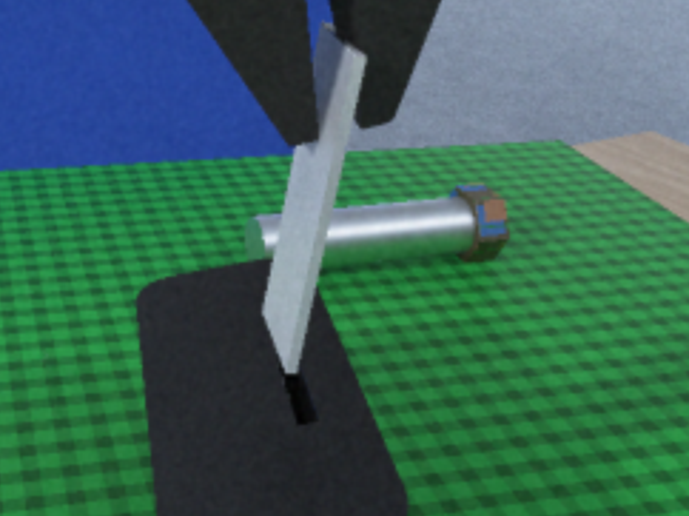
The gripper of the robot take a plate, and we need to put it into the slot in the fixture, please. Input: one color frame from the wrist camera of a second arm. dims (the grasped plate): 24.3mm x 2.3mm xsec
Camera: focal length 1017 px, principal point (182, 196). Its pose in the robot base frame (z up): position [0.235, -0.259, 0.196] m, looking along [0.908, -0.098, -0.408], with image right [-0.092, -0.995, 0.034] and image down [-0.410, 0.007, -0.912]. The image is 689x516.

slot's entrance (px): (296, 387)
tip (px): (278, 341)
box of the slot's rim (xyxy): [276, 353, 318, 425]
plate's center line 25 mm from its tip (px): (300, 237)
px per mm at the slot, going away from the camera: 2.6
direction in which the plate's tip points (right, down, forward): [-0.14, 0.91, 0.39]
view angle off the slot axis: 53.8°

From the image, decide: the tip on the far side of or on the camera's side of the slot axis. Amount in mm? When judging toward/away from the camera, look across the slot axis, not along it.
7.2 mm to the camera's side

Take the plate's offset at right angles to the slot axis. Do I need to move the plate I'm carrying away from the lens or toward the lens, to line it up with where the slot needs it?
I need to move it away from the lens.

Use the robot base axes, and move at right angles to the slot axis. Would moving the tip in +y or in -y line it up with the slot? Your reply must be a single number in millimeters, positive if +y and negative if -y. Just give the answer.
-3.3

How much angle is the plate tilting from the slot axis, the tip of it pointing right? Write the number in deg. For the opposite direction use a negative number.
-17.2

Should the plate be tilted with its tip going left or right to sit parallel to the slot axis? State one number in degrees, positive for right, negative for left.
+17.2

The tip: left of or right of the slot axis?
left

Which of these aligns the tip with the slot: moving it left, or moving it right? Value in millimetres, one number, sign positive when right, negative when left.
+2.6

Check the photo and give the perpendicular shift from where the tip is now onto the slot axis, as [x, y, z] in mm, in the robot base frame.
[6.8, -3.3, 0.6]

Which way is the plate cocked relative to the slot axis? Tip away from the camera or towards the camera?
towards

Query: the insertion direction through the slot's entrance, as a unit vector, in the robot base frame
[0.00, -0.19, -0.98]

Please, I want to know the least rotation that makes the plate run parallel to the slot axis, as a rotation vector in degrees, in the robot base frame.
[-17, -1, 0]

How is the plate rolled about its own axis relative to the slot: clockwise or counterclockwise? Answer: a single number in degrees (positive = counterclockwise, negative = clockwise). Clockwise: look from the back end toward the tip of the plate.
+1.8

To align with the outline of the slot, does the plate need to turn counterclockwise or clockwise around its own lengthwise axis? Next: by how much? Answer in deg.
1.8° clockwise
